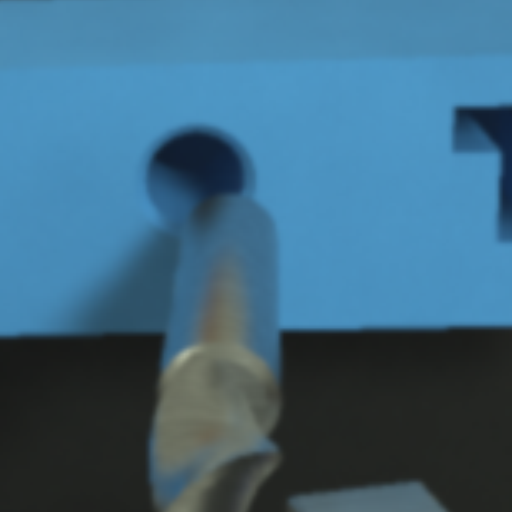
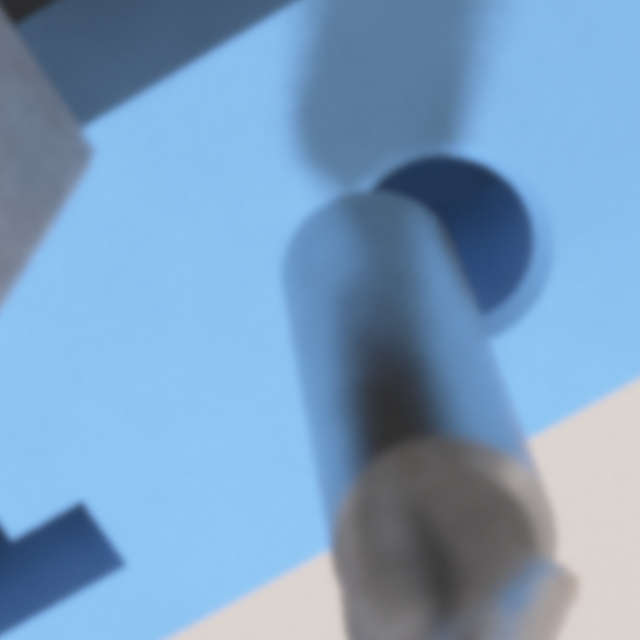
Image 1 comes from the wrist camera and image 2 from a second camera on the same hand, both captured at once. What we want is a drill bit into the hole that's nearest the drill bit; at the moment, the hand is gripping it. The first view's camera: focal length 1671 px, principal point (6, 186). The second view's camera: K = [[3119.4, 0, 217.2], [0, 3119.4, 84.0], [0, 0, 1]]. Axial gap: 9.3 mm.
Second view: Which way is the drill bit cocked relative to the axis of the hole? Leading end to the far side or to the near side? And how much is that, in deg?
3 degrees to the far side
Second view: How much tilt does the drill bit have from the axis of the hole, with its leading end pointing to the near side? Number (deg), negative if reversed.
-3
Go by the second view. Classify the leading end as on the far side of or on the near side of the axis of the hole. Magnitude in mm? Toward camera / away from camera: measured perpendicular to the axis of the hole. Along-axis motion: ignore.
2 mm to the near side
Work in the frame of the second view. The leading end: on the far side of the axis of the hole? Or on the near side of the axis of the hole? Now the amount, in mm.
2 mm to the near side
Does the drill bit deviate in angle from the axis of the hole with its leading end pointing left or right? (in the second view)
left
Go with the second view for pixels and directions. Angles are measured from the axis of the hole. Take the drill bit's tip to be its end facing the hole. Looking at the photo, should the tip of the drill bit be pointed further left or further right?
It should be pointed further right.
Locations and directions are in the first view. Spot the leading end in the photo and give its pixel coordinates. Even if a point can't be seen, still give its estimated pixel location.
(229, 236)
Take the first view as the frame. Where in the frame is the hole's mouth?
(195, 182)
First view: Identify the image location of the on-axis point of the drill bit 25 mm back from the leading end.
(224, 311)
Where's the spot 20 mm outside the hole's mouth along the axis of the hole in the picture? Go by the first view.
(205, 232)
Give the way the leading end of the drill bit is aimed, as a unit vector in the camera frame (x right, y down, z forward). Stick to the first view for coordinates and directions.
[0.15, -0.30, 0.94]
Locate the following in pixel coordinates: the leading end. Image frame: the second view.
(368, 270)
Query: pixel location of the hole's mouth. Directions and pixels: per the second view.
(443, 247)
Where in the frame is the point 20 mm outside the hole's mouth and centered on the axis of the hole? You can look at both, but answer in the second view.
(450, 354)
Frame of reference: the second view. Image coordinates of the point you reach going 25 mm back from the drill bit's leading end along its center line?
(403, 395)
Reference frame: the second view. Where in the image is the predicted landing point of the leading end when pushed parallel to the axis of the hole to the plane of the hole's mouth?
(368, 224)
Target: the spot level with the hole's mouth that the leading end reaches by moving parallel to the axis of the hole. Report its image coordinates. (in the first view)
(223, 213)
